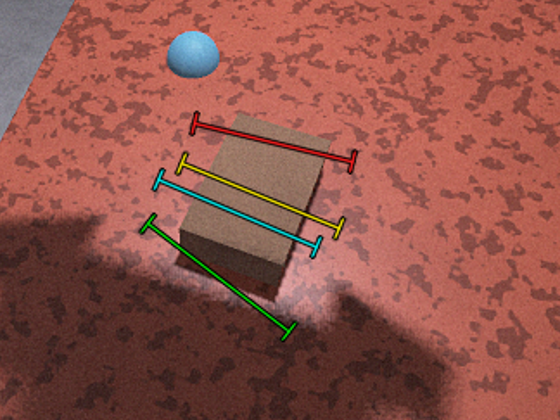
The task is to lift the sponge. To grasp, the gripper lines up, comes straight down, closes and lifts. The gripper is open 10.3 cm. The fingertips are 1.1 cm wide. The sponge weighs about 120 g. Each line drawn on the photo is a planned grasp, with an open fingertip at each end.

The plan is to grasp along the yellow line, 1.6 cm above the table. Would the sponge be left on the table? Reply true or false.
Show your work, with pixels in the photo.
Open fingertips: (181, 163) and (339, 228)
Way in: clear.
The fingers overlap it by 1.0 cm from their tips.
Width at the pads: 6.1 cm
Once gripped, the pads press on it about 5° from head-on.
Weight: about 120 g
Center of mass: (256, 195), 0.1 cm horizontally from the middle of where it's gripped
The pads can hold that.
Answer: false
